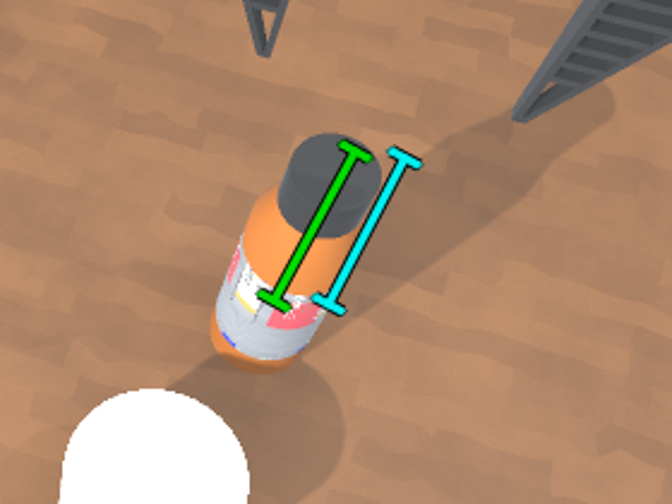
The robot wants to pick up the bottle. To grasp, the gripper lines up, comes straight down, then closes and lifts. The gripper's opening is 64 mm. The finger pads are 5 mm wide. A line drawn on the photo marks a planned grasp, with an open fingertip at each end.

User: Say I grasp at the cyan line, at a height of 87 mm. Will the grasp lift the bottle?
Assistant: No
